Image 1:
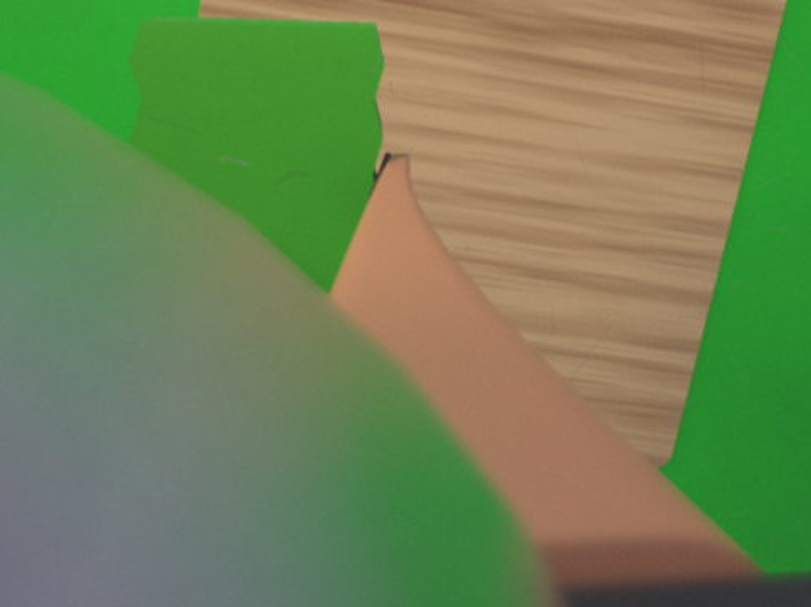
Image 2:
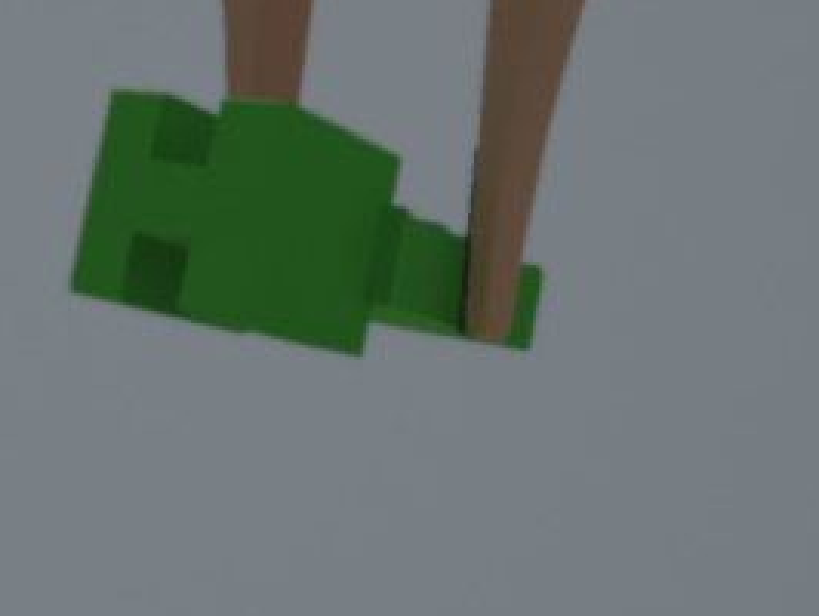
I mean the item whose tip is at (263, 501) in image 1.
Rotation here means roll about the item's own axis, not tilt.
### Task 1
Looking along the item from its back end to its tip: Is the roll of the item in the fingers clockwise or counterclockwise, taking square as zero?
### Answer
counterclockwise
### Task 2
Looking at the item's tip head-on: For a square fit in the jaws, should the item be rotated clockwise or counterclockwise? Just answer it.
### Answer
counterclockwise
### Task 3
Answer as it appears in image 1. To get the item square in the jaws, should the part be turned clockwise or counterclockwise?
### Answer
clockwise
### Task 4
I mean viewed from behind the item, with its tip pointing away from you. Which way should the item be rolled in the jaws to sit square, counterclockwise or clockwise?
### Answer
clockwise
